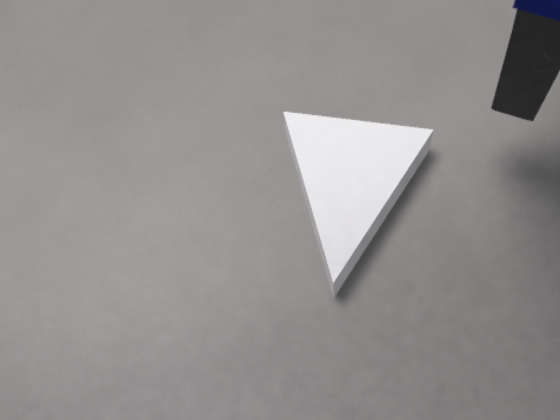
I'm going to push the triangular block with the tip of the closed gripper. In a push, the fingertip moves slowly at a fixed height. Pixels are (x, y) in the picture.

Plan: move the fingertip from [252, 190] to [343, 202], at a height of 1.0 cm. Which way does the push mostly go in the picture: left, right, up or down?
right

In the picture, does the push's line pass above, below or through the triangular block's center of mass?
Below it

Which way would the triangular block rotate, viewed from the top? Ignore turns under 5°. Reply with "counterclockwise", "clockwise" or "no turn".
counterclockwise
